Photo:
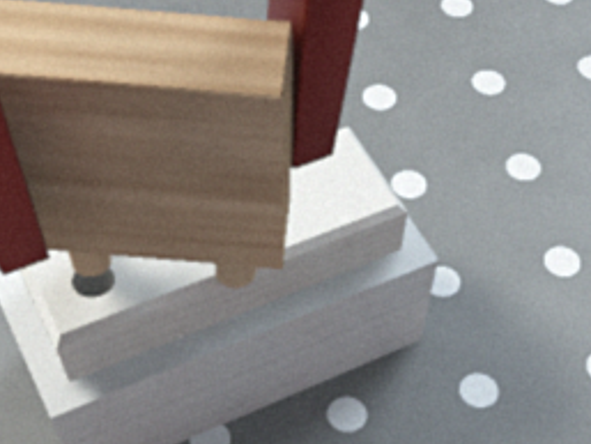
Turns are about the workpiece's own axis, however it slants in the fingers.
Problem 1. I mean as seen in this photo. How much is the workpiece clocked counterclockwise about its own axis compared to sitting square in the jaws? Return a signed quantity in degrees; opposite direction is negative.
-31
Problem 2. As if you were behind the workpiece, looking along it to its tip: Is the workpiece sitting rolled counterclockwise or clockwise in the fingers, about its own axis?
clockwise
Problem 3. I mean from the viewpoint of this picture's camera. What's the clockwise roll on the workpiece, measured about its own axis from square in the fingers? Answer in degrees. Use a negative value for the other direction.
+31
